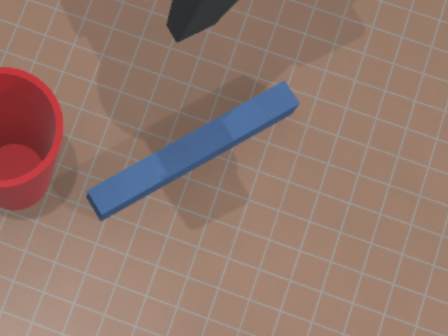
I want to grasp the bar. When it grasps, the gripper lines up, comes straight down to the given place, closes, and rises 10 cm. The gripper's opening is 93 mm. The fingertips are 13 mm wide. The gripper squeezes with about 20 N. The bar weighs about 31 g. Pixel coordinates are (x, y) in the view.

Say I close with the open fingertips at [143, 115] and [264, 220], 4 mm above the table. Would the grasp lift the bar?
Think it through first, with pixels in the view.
Way in: clear.
The fingers overlap it by 12 mm from their tips.
Width at the pads: 19 mm
Once gripped, the pads press on it head-on.
Weight: about 31 g
Center of mass: [192, 151], 2 mm horizontally from the middle of where it's gripped
The pads can hold that.
Answer: Yes
